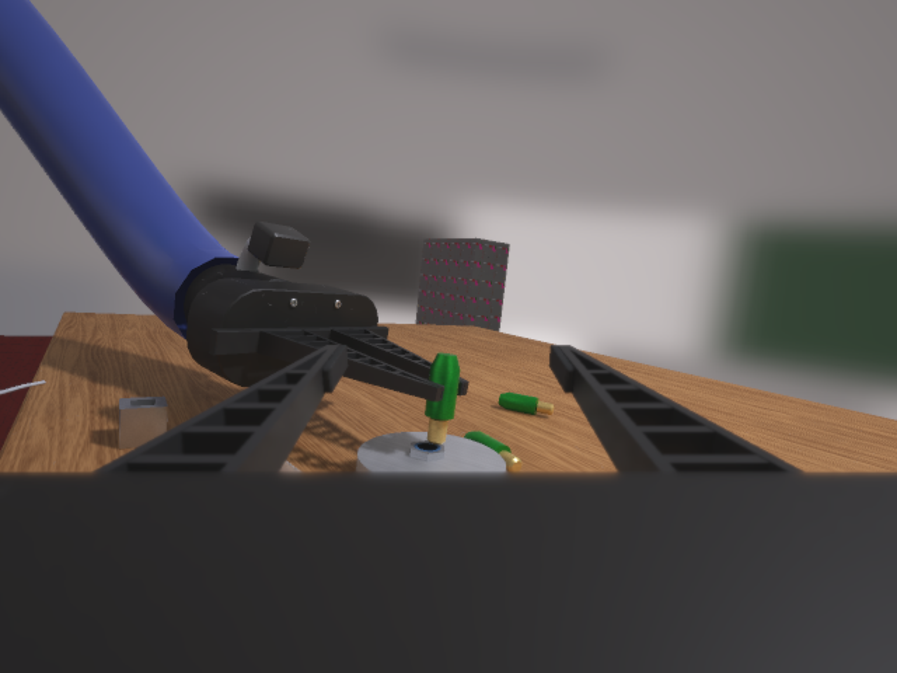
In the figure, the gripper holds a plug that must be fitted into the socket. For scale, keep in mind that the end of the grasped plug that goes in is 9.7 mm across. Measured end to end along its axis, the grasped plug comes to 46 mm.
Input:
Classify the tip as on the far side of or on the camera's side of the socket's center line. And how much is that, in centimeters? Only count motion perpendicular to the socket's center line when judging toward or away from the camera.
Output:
Far side, 0.30 cm
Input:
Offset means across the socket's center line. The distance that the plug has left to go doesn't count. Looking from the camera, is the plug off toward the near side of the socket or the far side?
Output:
Far side
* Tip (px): (435, 442)
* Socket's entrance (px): (427, 446)
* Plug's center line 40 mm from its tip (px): (445, 365)
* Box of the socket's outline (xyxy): [417, 443, 437, 450]
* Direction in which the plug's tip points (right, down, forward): [-0.13, 0.99, 0.07]
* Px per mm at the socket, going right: 2.0
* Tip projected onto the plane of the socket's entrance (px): (435, 445)
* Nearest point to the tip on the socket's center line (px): (427, 443)
